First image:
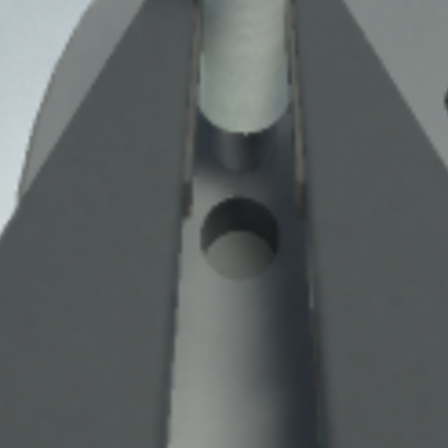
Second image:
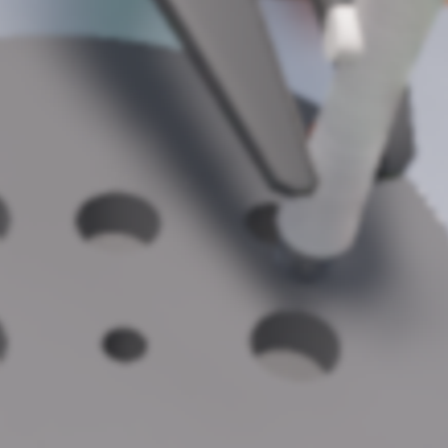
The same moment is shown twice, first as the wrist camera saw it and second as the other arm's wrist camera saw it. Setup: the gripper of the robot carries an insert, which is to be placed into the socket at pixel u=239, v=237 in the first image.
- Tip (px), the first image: x=242, y=142
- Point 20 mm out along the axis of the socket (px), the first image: x=239, y=162
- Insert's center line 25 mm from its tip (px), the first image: x=244, y=11
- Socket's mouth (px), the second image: x=275, y=223
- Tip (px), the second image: x=302, y=262
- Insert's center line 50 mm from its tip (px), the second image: x=383, y=42
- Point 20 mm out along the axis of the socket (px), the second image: x=293, y=131
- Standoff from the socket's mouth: 2 mm
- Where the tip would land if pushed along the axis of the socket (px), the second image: x=300, y=271
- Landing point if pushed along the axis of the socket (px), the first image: x=242, y=150
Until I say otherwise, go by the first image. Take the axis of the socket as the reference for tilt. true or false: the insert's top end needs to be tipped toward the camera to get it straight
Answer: true
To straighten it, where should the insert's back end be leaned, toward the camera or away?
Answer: It should be leaned toward the camera.
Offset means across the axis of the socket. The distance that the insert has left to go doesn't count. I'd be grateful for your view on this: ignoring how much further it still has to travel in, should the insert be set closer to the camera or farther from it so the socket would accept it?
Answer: closer
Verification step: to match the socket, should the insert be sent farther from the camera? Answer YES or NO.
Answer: NO
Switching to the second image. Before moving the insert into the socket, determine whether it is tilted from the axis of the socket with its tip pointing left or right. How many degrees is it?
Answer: Left, 4°
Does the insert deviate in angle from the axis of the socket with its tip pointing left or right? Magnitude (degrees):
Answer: Left, 4°
